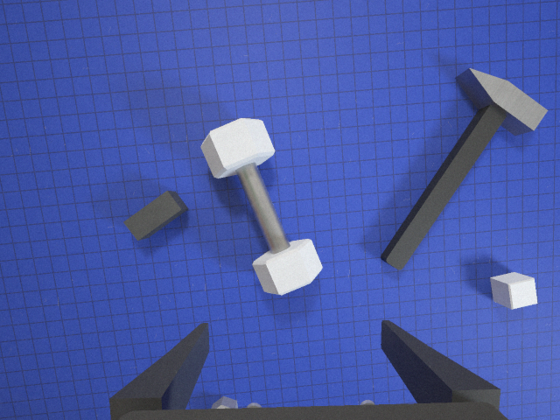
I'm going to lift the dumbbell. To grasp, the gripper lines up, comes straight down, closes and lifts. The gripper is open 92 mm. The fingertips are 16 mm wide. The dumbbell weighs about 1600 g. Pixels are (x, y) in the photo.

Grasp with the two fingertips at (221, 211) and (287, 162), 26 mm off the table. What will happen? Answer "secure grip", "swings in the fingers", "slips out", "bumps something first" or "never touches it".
swings in the fingers
